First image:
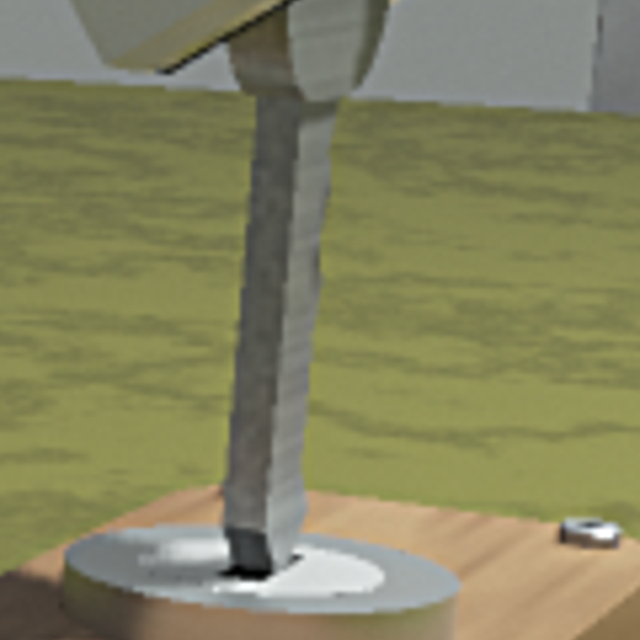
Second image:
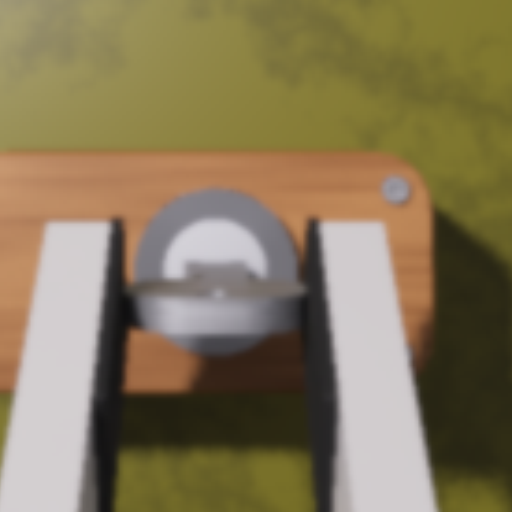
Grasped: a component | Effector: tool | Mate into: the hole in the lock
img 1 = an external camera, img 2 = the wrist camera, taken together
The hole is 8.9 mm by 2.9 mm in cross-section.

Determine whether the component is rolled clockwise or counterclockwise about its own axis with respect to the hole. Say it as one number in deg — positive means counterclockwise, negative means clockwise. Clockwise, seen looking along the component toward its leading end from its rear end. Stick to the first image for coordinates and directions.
0
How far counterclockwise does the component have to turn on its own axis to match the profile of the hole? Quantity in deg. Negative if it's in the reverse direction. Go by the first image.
0
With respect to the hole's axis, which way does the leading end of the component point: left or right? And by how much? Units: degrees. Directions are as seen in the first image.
0°
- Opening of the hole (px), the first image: (260, 567)
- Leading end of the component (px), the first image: (261, 564)
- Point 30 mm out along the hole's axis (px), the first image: (303, 65)
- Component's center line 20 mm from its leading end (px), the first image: (290, 233)
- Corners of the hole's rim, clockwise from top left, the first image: (213, 576), (260, 551), (306, 557), (261, 583)
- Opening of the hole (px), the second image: (215, 271)
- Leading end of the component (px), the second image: (214, 271)
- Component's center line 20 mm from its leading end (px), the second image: (214, 286)
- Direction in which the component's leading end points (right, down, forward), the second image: [0.00, 0.10, 1.00]
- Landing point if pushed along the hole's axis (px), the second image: (214, 271)
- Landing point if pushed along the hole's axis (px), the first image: (261, 567)
